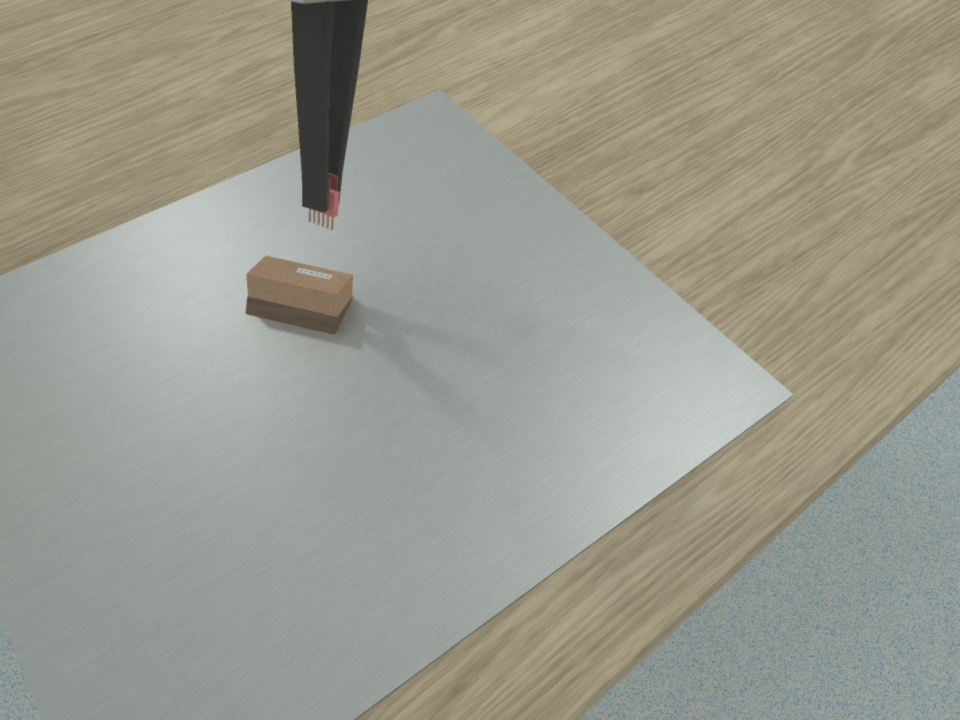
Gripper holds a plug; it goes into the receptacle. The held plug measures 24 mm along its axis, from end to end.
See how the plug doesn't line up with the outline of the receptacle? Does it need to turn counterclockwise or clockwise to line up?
counterclockwise

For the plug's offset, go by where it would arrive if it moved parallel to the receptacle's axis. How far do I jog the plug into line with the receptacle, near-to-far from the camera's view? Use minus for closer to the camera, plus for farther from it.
-10.9 mm

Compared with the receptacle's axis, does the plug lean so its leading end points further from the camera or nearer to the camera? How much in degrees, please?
6° nearer

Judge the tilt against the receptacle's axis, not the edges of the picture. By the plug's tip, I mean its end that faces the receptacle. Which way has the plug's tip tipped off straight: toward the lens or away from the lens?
Toward the lens, by 6°.

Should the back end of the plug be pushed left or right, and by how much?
Left, 3°

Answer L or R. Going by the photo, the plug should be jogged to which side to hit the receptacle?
L

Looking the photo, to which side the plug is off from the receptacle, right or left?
Right

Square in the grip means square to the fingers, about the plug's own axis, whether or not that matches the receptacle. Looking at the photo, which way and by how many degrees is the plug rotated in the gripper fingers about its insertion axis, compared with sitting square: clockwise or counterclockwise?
clockwise, 11°

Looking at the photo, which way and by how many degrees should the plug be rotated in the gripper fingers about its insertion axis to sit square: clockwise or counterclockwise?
counterclockwise, 11°

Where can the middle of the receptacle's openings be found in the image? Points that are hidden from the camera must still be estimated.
[314, 273]

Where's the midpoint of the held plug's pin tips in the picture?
[320, 225]

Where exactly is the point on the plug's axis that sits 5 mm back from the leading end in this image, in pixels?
[321, 217]

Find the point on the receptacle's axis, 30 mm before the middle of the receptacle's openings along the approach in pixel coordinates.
[313, 228]

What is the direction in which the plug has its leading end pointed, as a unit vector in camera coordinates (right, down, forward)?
[-0.14, 0.86, 0.49]

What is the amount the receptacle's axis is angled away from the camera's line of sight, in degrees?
60

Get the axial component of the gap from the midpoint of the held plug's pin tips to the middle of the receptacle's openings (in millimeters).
26.7

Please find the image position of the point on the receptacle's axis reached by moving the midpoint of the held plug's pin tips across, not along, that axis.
[313, 233]

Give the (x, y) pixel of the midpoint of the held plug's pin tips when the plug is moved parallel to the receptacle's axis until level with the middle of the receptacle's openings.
[321, 264]

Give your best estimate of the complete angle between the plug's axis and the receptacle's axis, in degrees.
7
